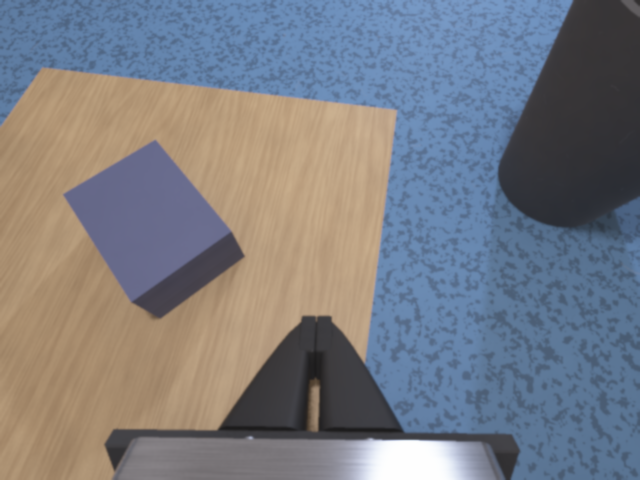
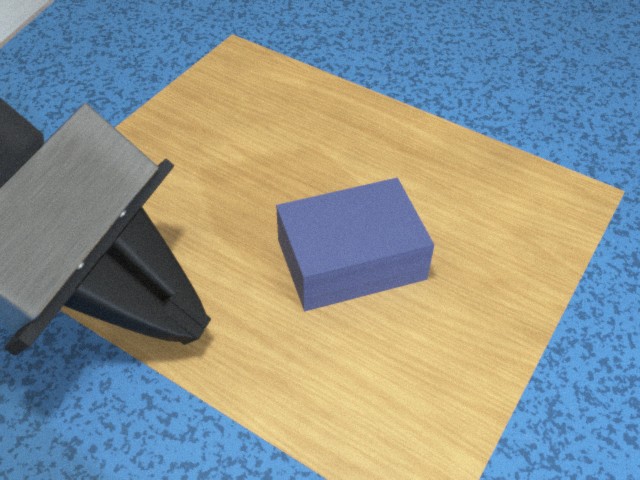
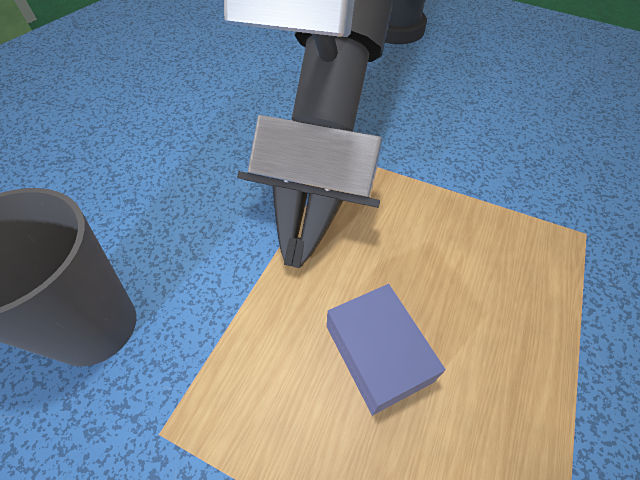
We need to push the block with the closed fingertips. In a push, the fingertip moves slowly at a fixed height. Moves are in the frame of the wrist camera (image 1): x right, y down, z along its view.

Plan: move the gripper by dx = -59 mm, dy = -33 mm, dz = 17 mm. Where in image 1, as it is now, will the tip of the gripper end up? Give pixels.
[200, 256]

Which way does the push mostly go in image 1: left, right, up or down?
left

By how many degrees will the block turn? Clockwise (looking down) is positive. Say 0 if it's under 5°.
0
